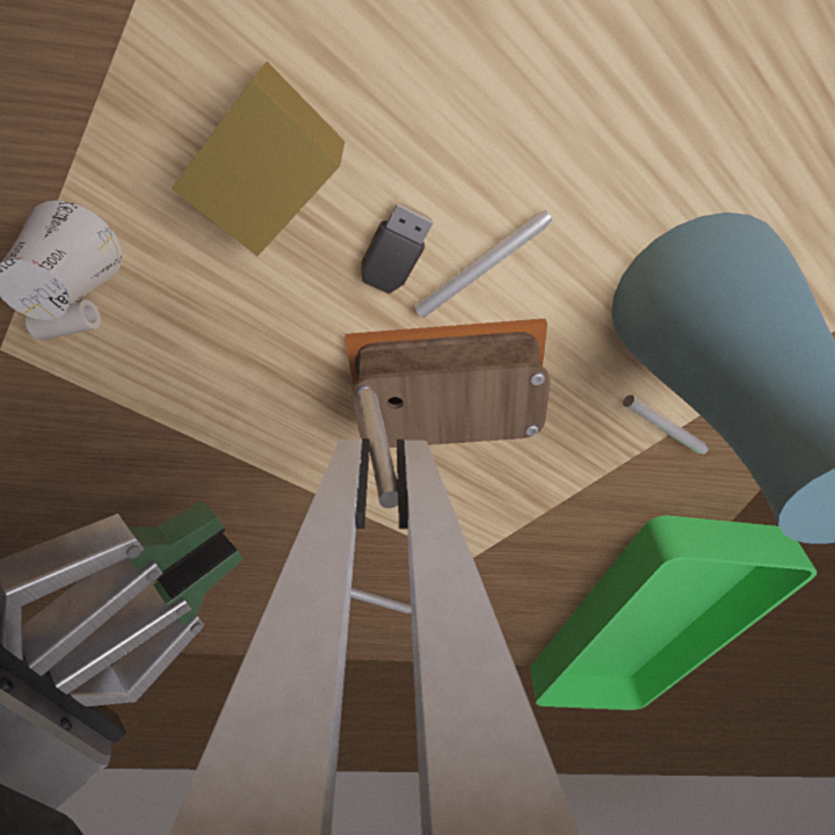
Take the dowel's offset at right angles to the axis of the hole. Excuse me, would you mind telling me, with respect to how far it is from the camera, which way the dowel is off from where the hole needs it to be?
Too near the camera

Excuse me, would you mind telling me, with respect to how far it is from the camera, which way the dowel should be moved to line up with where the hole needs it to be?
Farther from the camera

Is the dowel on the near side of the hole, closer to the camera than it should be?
Yes

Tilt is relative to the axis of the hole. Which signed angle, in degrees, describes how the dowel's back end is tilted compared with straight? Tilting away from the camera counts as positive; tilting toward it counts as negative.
-10.6°

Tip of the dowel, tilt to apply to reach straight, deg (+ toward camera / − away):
10.6°

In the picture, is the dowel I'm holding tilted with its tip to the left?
Yes

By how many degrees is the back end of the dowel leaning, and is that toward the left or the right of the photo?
8.0°, toward the right.

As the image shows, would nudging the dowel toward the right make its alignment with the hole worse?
No

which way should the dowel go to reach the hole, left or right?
right
